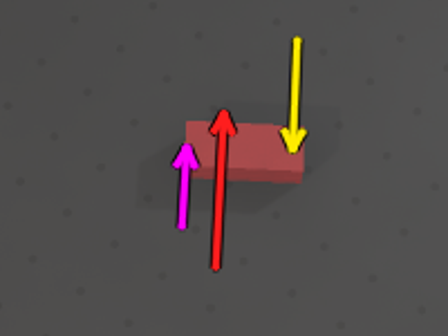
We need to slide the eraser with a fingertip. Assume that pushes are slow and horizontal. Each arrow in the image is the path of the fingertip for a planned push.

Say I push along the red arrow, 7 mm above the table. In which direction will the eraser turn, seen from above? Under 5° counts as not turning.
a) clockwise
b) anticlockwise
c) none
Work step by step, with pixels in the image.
The push goes from (215, 267) to (223, 113).
In the image, it goes mostly up.
The center of mass is at (244, 152).
The push's line passes left of the center of mass.
Pushing up, left of the center of mass, turns it clockwise.
Answer: a
